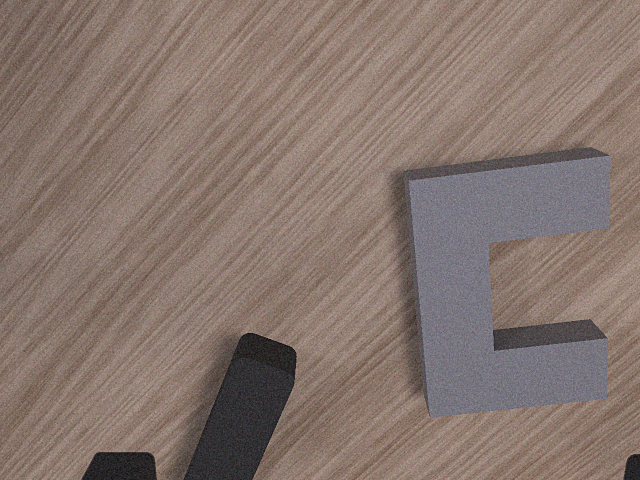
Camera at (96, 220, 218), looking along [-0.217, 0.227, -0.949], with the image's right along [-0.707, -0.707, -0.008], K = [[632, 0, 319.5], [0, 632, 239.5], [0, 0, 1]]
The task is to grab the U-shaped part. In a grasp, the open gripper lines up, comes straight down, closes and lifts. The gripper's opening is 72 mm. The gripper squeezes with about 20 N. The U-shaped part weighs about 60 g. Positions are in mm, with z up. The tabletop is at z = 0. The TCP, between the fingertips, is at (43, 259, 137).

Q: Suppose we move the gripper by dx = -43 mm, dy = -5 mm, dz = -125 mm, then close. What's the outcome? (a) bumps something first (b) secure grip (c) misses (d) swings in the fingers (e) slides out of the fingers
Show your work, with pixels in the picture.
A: Open fingertips: (346, 303) and (548, 304)
Their height above the table: 11 mm
Way in: clear.
The fingers overlap it by 4 mm from their tips.
Width at the pads: 25 mm
Once gripped, the pads press on it about 5° from head-on.
Weight: about 60 g
Center of mass: (493, 288), 16 mm horizontally from the middle of where it's gripped
The pads can hold that.
Answer: b

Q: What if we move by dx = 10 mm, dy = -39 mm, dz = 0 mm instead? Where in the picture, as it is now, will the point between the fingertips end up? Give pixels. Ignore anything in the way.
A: (545, 266)

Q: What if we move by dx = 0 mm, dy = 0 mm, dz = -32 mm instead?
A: (373, 368)
